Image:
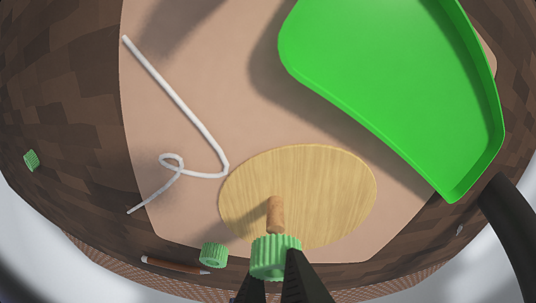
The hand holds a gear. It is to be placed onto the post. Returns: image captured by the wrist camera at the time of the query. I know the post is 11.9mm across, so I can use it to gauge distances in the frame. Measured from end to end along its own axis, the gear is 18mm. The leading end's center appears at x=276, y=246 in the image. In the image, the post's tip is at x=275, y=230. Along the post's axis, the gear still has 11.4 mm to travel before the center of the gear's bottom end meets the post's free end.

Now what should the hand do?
It's lined up and straight, so slide it straight on.
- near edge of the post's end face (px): x=275, y=225
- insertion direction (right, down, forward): [0.02, -0.54, 0.84]
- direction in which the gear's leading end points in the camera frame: [0.02, -0.55, 0.84]
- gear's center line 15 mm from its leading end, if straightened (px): x=276, y=268
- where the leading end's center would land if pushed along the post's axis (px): x=276, y=230
